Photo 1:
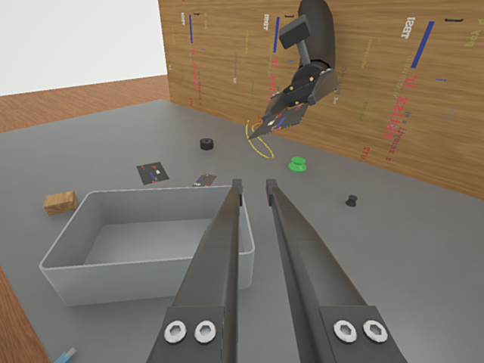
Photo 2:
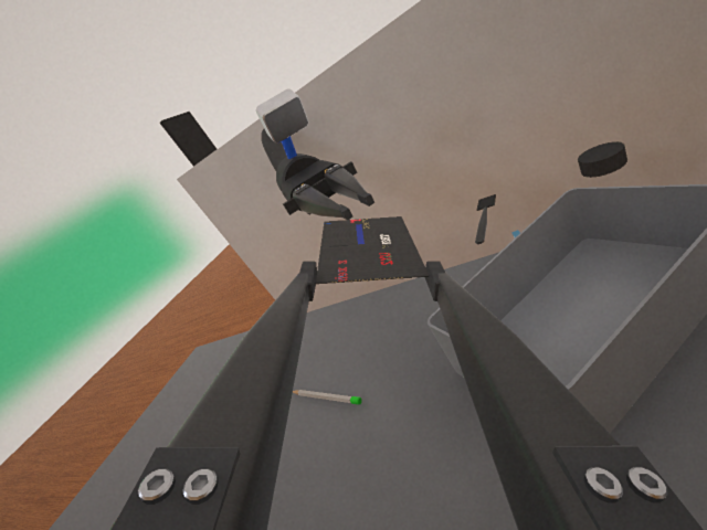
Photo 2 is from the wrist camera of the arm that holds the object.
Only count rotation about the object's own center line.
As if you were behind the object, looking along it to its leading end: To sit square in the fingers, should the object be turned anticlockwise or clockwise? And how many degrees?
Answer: 3.2° clockwise
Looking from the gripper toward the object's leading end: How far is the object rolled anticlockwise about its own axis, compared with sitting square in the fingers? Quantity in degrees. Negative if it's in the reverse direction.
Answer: +3.2
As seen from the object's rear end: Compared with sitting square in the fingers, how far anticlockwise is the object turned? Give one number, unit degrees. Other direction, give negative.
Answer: +3.2
